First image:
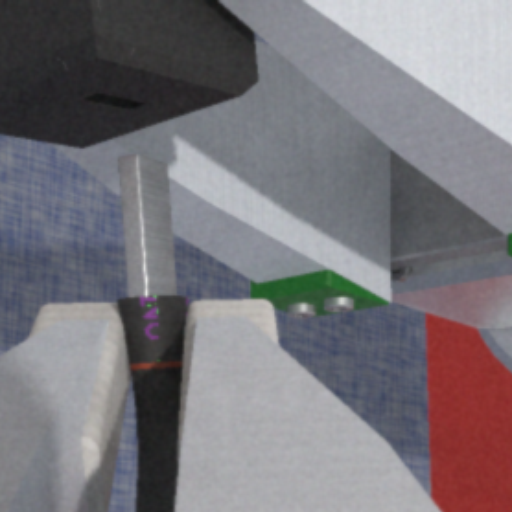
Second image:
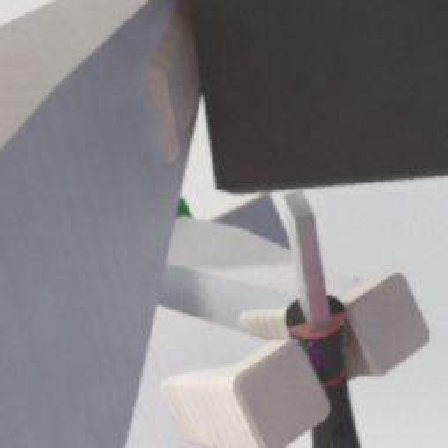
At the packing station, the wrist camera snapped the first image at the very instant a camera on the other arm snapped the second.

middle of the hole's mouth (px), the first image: [114, 102]
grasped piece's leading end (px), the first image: [143, 160]
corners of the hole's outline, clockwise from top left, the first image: [79, 100], [98, 93], [148, 105], [129, 111]
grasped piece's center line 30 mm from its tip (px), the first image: [165, 465]
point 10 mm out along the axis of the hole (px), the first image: [124, 201]
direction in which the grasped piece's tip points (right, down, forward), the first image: [-0.06, -1.00, -0.07]
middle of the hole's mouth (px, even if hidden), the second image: [337, 144]
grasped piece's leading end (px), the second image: [297, 204]
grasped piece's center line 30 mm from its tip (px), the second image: [335, 439]
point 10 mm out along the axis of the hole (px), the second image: [345, 232]
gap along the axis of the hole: 7.0 mm
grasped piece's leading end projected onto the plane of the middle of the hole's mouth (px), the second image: [290, 142]
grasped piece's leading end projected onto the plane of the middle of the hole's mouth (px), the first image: [136, 87]
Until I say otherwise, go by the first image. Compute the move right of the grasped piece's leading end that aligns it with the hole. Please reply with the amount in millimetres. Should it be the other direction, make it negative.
-2.3
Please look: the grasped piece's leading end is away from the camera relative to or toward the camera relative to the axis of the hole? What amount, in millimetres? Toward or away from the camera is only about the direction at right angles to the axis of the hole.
toward, 4.5 mm
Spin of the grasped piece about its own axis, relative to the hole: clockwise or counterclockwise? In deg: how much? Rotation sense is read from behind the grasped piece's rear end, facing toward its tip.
clockwise, 15.9°
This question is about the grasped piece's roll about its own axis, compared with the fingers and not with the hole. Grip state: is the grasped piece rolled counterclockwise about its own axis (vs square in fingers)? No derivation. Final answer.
yes
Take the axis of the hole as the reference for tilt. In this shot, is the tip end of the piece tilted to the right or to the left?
It's tilted to the right.
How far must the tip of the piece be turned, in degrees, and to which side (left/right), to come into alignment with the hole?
1.6 degrees, left
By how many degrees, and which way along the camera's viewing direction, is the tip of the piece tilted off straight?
1.6° toward the camera
